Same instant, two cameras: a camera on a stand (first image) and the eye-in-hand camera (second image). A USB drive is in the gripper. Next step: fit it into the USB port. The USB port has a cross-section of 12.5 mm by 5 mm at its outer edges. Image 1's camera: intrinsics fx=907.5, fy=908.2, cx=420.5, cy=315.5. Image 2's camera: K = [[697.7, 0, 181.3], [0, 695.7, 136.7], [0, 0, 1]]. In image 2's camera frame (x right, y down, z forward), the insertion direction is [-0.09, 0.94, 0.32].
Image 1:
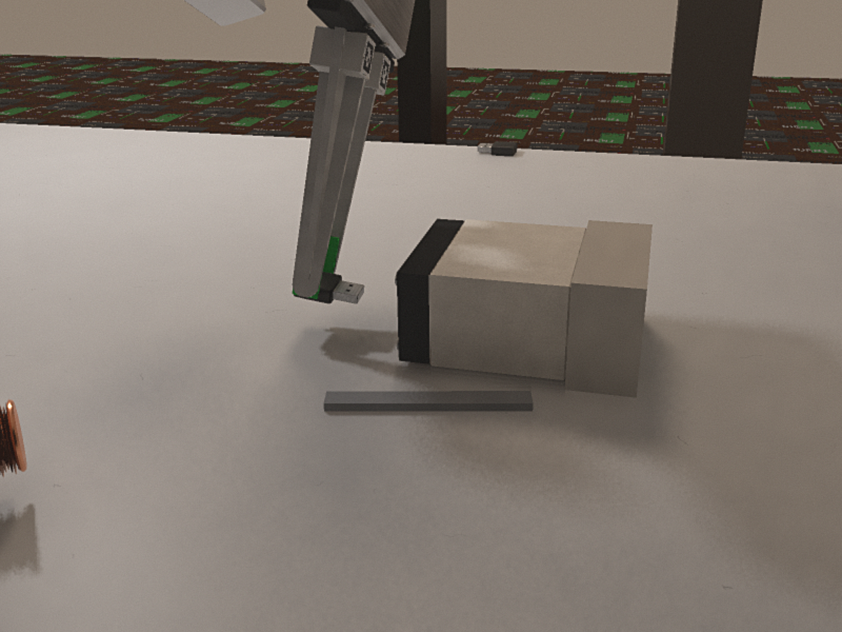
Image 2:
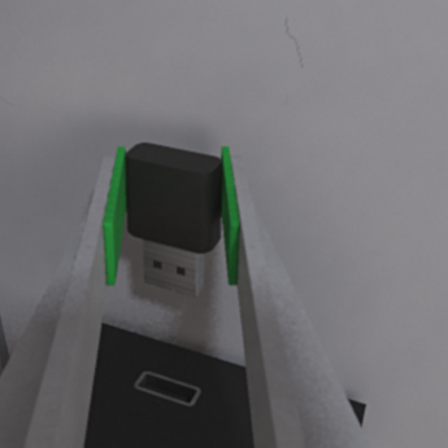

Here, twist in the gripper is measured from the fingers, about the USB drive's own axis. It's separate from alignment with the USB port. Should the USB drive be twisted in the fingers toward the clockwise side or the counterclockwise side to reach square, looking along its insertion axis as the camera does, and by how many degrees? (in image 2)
the counterclockwise side, 25 degrees
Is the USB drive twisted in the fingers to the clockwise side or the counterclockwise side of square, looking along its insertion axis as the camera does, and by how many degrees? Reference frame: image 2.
the clockwise side, 25 degrees
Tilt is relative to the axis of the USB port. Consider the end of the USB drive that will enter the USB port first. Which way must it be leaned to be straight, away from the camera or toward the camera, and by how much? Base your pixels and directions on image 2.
Toward the camera, 6°
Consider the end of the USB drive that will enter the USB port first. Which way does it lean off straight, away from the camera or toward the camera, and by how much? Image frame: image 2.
Away from the camera, 6°
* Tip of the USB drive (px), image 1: [360, 294]
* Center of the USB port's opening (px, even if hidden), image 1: [416, 300]
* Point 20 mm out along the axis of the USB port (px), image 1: [374, 296]
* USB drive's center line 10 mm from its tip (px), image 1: [340, 290]
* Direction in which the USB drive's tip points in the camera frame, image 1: [0.97, 0.20, -0.14]
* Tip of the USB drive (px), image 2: [173, 284]
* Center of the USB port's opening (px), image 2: [167, 388]
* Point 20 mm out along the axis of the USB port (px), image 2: [175, 310]
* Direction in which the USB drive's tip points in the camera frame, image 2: [0.00, 0.91, 0.42]
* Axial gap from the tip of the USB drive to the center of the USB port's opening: 26.6 mm
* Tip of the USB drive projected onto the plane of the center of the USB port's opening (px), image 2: [164, 389]
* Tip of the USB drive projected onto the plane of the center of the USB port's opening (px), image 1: [415, 299]
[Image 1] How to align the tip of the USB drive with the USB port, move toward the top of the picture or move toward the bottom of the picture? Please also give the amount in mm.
0.5 mm down
